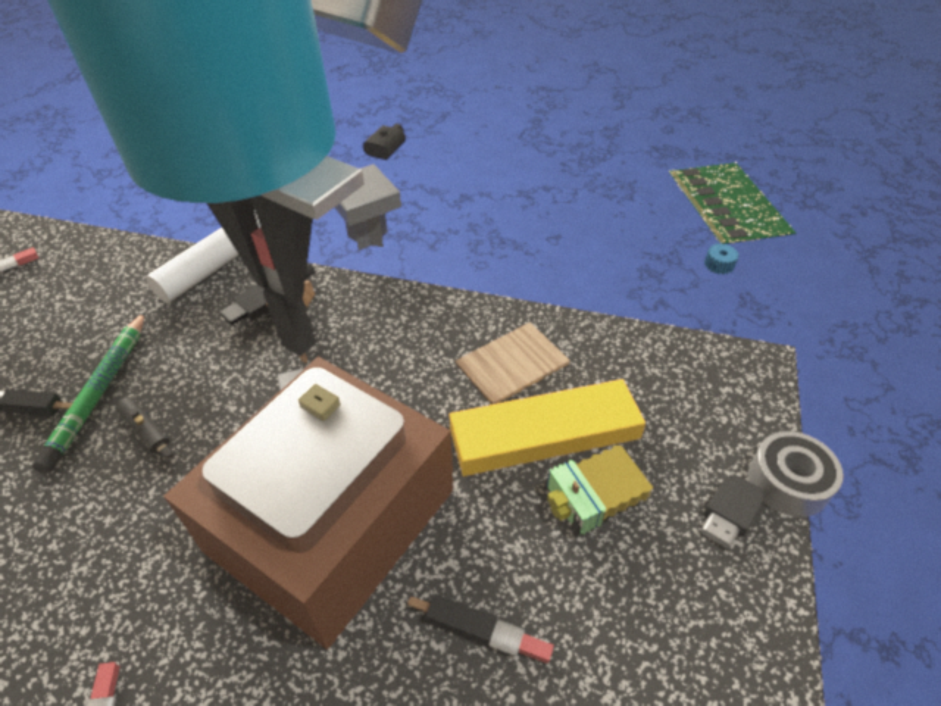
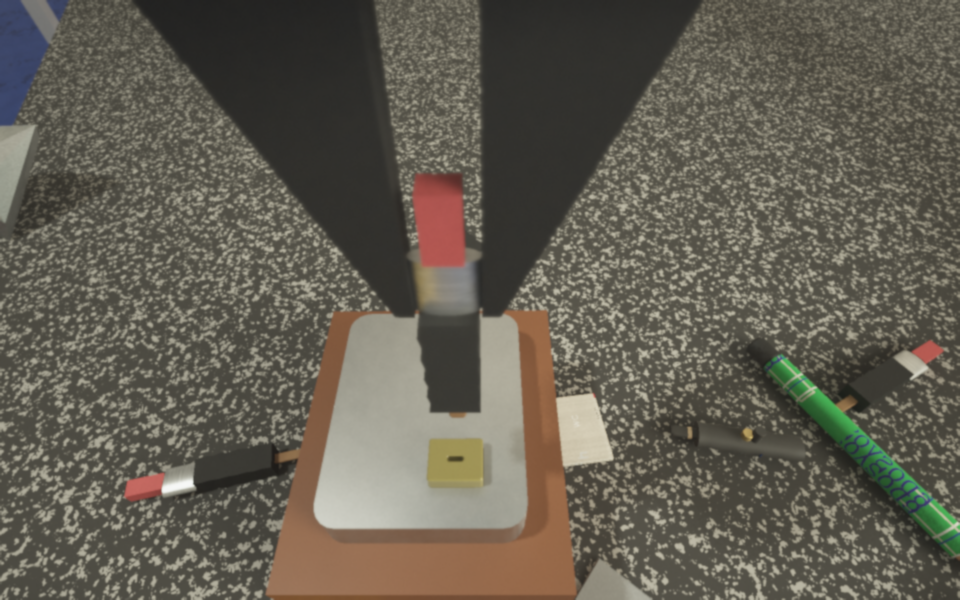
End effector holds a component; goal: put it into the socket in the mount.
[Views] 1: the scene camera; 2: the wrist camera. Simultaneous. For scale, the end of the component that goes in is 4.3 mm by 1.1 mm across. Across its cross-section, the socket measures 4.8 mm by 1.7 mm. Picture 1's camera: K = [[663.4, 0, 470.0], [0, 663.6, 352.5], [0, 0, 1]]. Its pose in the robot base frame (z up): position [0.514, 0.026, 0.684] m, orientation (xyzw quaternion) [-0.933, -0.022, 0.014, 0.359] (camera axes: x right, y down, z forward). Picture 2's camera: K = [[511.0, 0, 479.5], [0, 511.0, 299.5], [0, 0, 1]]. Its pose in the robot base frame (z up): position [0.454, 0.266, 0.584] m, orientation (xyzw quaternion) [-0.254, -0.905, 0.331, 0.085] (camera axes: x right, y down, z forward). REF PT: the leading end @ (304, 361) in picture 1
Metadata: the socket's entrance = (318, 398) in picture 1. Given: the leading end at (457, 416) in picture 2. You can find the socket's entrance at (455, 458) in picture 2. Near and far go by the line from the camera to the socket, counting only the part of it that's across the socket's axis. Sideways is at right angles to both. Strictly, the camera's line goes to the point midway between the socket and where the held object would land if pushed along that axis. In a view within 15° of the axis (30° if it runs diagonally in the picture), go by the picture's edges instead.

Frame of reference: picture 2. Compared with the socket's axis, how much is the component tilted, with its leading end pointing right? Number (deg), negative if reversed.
0
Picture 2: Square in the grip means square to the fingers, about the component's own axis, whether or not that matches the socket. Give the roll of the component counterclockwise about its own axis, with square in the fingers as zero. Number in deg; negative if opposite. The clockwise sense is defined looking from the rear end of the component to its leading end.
0
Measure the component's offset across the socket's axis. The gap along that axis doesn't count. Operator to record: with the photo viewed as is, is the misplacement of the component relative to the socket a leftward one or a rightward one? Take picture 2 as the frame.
Rightward
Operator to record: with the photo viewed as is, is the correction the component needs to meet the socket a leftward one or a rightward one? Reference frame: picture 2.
Leftward
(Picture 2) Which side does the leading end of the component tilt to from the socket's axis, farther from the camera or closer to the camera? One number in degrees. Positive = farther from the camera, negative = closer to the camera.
-1
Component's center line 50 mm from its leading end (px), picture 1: (276, 274)
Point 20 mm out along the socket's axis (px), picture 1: (309, 369)
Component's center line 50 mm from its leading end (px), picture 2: (446, 277)
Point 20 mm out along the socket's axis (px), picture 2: (451, 426)
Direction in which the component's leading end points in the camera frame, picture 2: [0.01, 0.65, 0.76]
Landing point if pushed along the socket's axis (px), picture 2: (462, 457)
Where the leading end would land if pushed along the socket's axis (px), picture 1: (314, 396)
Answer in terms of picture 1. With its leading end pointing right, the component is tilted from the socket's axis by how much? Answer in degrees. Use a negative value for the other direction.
1
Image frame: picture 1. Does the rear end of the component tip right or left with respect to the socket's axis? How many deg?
Left, 1°
